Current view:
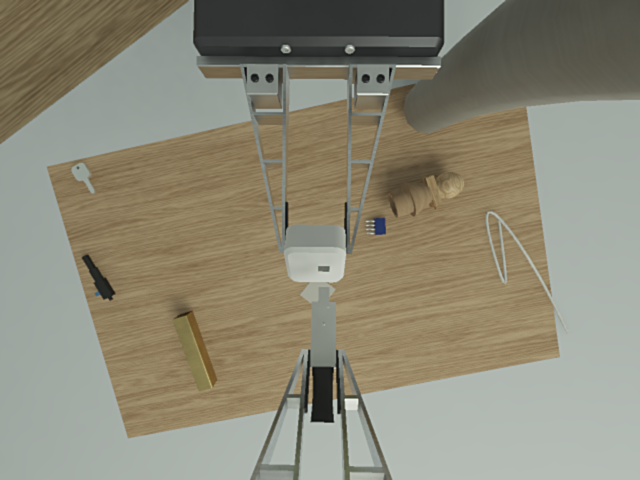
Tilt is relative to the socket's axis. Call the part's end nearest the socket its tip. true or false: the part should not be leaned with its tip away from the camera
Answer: false
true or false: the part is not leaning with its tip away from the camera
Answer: true
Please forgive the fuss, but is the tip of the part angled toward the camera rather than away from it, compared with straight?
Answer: Yes
